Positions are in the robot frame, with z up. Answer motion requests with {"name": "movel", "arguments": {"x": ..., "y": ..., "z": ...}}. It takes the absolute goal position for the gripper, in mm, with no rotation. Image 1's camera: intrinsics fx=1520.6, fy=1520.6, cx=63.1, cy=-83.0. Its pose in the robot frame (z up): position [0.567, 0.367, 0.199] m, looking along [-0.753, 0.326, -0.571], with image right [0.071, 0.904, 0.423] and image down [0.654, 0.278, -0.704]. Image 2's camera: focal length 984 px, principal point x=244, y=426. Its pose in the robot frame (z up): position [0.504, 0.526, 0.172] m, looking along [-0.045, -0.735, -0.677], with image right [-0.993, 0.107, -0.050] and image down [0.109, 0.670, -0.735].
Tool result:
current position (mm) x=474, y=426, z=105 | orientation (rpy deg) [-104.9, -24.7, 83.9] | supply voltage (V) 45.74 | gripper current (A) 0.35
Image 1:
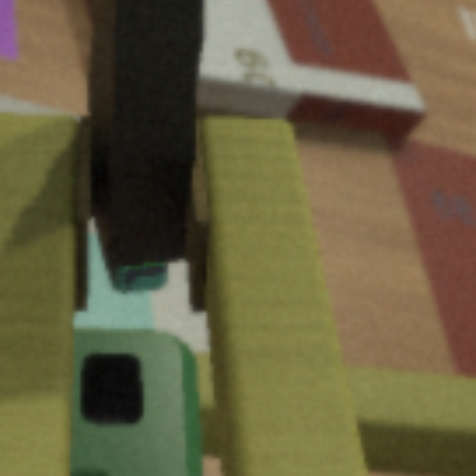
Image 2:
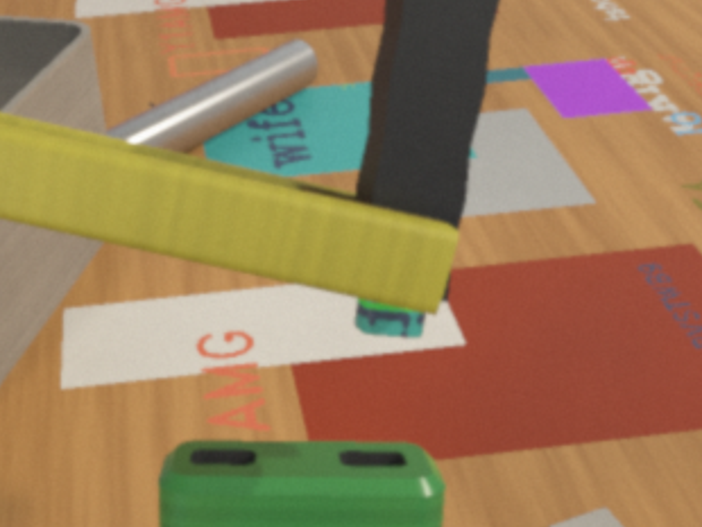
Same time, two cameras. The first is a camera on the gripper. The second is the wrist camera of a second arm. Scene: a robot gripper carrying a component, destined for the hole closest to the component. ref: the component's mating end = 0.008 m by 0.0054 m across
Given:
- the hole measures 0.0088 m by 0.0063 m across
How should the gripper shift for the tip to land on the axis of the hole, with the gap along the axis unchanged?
{"name": "movel", "arguments": {"x": 475, "y": 424, "z": 104}}
